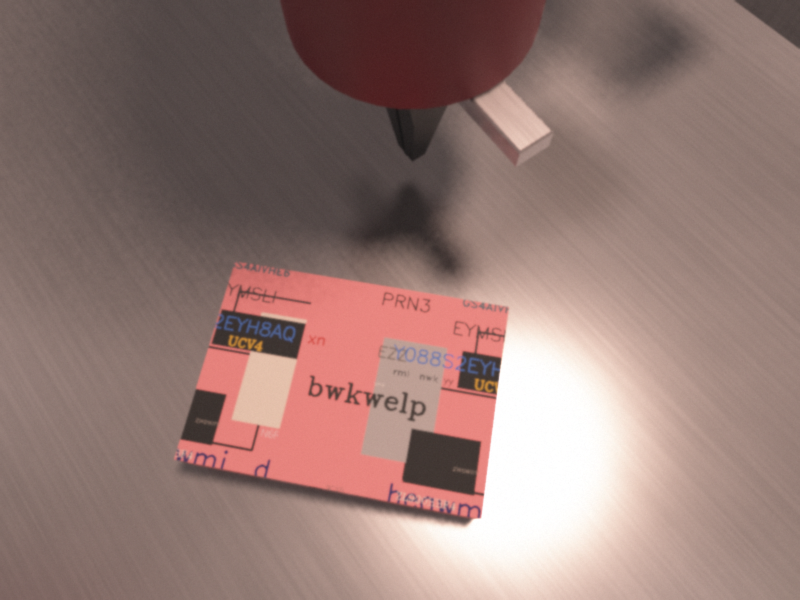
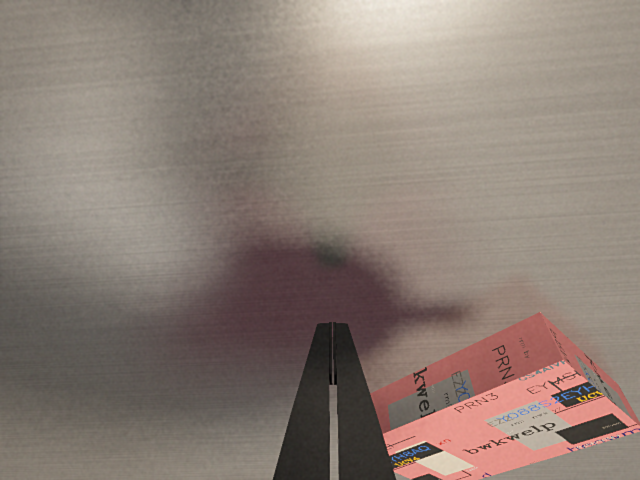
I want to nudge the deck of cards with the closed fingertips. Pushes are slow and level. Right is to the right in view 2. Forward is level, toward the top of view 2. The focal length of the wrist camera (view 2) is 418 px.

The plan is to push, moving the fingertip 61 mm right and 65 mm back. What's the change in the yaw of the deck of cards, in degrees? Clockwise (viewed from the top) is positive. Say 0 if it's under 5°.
0
